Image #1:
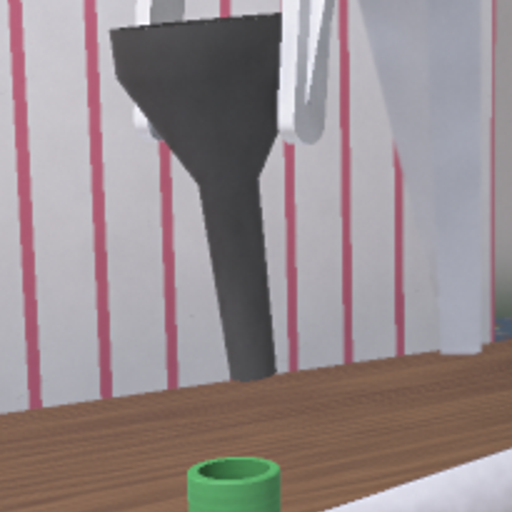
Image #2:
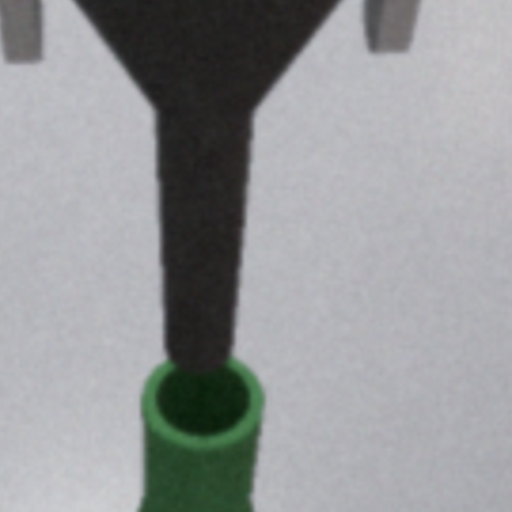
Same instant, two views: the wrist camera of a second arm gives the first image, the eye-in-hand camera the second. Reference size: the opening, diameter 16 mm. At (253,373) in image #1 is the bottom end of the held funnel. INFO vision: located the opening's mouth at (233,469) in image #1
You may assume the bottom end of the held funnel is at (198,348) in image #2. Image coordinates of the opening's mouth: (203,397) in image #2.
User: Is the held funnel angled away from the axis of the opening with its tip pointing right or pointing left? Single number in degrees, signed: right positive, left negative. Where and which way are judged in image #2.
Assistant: 0.7
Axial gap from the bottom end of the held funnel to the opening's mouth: 21.3 mm
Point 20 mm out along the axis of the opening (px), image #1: (231,382)
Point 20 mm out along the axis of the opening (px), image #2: (207,325)
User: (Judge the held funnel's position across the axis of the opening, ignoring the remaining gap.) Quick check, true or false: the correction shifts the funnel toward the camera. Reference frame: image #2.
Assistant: False
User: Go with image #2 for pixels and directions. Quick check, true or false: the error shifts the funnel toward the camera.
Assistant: True
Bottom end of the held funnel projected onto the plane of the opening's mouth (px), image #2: (195,424)
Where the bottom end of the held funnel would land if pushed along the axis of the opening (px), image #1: (255,465)
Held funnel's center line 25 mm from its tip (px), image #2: (202,219)
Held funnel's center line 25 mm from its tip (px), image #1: (239,266)
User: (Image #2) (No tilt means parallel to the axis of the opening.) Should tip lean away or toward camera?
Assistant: away
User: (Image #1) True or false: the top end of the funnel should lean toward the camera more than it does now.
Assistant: False
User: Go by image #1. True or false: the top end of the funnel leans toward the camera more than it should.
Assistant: True
